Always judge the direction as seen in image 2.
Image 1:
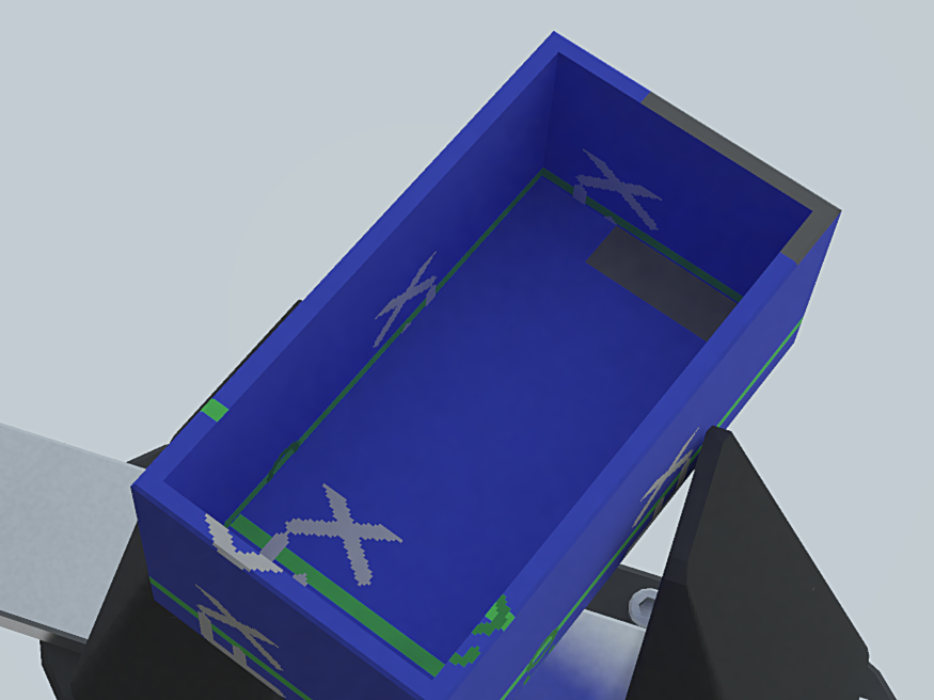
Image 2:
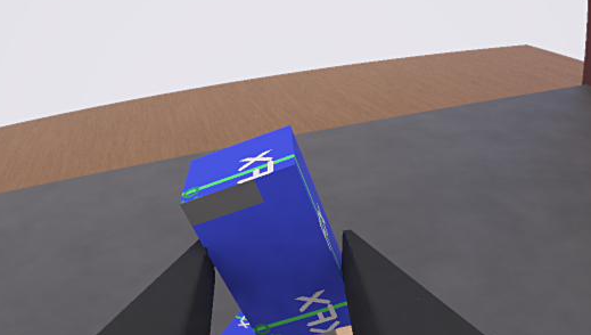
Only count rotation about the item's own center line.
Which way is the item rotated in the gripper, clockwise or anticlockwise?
anticlockwise

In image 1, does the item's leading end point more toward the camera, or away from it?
toward

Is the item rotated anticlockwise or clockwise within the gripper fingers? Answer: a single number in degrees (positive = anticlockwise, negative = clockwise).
19
